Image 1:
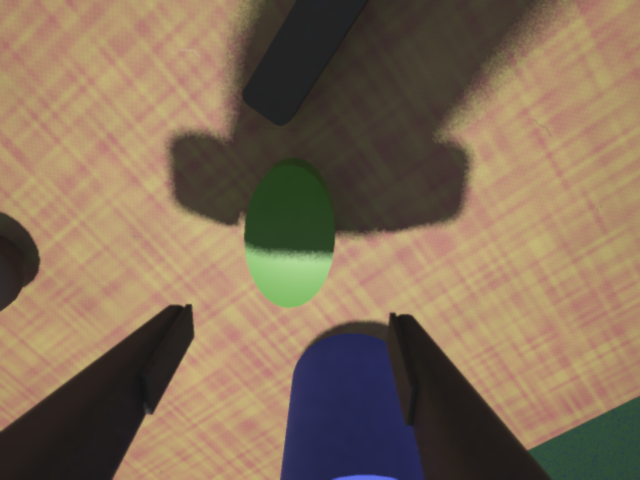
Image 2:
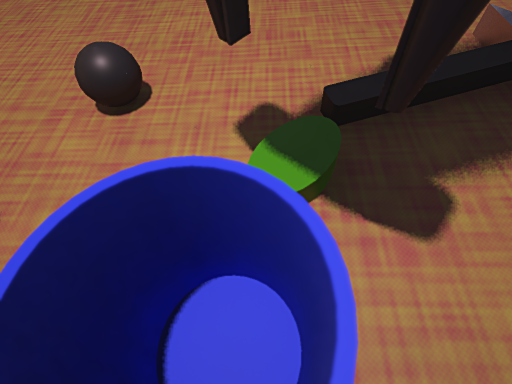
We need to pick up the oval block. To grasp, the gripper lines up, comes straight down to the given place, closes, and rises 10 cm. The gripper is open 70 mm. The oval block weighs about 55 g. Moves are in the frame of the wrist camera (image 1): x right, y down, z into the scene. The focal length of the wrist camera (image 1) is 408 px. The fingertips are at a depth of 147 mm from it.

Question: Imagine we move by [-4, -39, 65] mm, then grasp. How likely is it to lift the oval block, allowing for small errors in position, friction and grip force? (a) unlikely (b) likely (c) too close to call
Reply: b

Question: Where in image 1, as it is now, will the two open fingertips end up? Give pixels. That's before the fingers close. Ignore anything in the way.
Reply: [224, 220] and [358, 226]

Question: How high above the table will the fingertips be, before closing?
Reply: 12 mm

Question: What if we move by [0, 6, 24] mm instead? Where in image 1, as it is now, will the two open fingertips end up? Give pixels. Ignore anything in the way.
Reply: [211, 323] and [378, 330]

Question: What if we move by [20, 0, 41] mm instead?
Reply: [264, 302] and [415, 308]

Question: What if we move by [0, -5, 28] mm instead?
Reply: [214, 294] and [377, 301]

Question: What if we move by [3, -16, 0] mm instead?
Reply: [203, 276] and [397, 284]

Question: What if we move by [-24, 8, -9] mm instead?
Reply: [115, 348] and [321, 356]

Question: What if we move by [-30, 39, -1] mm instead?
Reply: [108, 429] and [303, 438]
